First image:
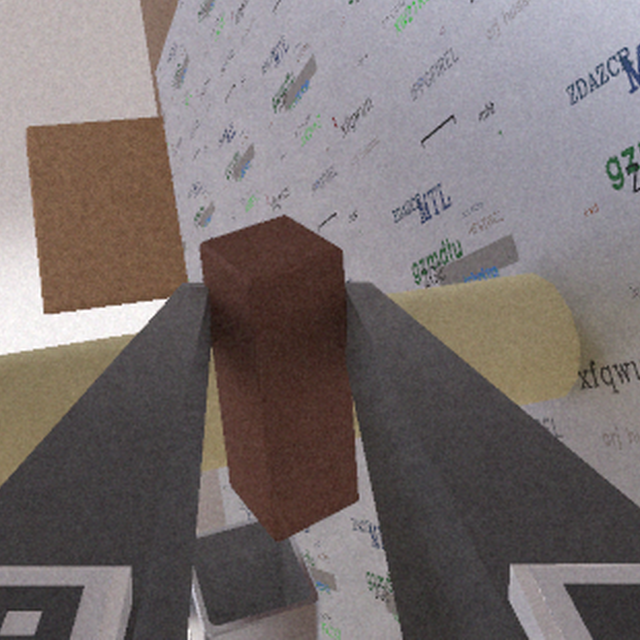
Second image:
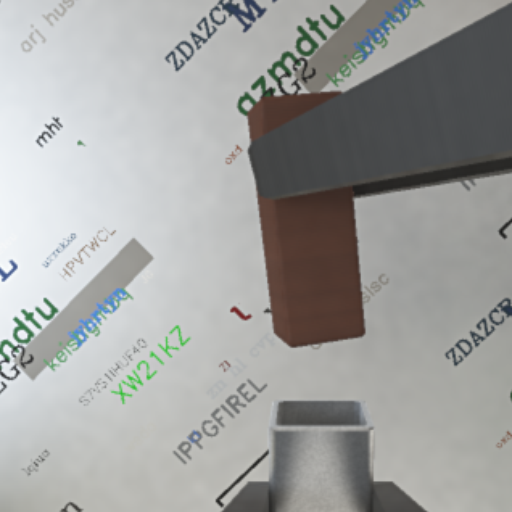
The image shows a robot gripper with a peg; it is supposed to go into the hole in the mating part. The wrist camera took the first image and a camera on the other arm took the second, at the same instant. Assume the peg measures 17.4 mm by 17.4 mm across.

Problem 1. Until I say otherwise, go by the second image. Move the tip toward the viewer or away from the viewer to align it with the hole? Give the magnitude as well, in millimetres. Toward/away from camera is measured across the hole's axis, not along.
toward, 9 mm

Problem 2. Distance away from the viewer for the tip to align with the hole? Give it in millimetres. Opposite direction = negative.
-9

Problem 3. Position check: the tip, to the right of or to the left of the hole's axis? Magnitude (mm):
left, 1 mm

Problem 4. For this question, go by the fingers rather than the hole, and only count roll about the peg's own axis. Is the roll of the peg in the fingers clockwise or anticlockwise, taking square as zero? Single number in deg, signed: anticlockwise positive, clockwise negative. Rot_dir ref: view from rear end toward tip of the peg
+29

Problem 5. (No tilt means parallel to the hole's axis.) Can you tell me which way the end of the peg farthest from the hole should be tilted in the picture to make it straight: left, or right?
Right

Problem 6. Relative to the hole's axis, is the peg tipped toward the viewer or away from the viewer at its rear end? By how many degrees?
toward, 1 deg

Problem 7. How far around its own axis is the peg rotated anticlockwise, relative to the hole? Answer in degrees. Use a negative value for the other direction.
+13

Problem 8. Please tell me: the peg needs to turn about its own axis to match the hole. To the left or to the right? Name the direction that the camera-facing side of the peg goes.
left
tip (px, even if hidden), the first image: [293, 494]
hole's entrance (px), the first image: [247, 568]
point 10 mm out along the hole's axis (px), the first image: [244, 530]
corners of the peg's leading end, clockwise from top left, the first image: [233, 487], [306, 452], [355, 502], [278, 542]
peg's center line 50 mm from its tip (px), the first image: [269, 246]
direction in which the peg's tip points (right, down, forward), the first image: [0.10, 0.93, 0.35]
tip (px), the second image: [318, 336]
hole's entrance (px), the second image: [320, 412]
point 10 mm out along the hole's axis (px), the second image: [320, 368]
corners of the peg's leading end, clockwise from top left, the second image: [277, 335], [341, 325], [362, 337], [291, 348]
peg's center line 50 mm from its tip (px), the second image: [293, 102]
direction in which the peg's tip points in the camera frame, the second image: [0.11, 0.96, 0.24]
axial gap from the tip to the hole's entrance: 15 mm
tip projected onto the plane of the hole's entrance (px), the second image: [317, 401]
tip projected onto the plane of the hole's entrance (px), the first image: [295, 553]
